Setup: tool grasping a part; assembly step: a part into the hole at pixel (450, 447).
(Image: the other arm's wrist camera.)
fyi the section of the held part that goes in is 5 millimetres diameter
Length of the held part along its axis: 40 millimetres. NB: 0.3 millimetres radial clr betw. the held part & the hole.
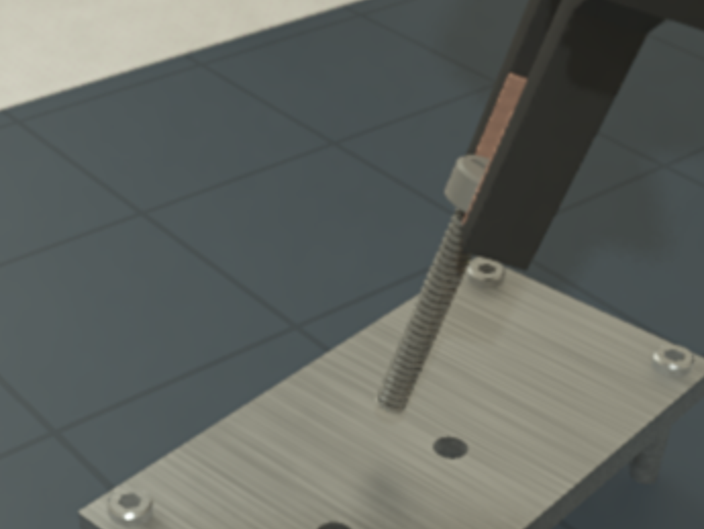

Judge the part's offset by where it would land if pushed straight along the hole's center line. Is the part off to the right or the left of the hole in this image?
The left
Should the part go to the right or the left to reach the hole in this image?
The right
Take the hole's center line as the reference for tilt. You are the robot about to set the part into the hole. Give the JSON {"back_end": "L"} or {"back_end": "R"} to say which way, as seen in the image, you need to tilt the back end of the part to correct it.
{"back_end": "L"}
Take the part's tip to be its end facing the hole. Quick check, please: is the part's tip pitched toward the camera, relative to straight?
Yes
